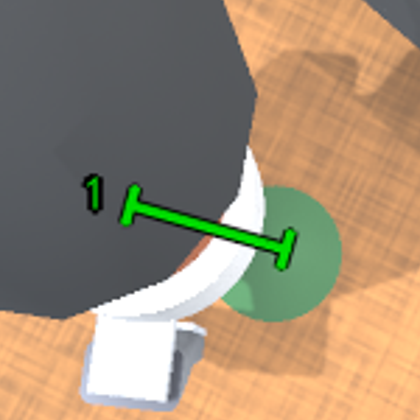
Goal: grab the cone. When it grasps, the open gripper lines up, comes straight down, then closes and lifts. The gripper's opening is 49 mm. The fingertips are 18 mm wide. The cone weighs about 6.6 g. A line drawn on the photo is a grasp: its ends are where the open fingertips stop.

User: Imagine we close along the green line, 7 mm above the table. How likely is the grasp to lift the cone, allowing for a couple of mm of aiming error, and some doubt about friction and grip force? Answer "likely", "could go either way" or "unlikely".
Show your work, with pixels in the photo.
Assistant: Open fingertips: (130, 205) and (285, 249)
Way in: a finger hits the cone at (284, 252).
Answer: unlikely
